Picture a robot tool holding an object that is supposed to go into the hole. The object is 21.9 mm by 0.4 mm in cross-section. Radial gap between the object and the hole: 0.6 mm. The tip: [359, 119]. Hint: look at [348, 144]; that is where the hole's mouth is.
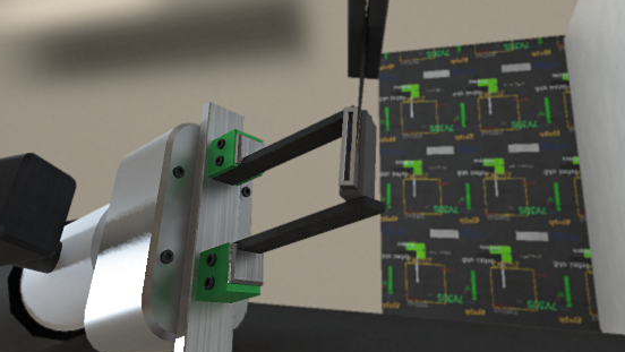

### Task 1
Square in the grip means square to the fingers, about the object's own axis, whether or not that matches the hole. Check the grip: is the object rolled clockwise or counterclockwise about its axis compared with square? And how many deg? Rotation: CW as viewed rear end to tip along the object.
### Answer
clockwise, 2°
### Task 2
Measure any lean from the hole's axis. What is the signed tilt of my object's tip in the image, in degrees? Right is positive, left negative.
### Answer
-16°
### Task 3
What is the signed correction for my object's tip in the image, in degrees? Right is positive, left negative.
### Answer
16°
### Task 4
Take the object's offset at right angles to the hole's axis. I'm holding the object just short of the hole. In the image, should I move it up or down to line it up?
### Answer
down
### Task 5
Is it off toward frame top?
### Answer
Yes
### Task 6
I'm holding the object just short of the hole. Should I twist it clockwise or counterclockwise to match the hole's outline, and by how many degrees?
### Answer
Counterclockwise, 3 degrees.
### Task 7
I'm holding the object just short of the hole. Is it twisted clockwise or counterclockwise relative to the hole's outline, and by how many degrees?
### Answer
Clockwise, 3 degrees.
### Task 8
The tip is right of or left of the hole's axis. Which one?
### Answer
right
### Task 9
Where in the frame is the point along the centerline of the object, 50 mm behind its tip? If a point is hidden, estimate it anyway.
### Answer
[365, 35]
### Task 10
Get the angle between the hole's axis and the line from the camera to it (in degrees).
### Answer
25°
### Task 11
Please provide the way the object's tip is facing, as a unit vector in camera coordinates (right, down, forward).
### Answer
[-0.03, 0.47, 0.88]
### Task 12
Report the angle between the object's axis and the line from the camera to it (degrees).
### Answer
22°
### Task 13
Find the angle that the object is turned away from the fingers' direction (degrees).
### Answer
0°
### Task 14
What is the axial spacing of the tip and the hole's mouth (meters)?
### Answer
0.0013 m
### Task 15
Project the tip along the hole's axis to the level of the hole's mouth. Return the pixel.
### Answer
[360, 121]
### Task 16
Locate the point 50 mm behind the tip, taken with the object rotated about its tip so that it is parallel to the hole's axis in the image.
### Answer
[306, 34]
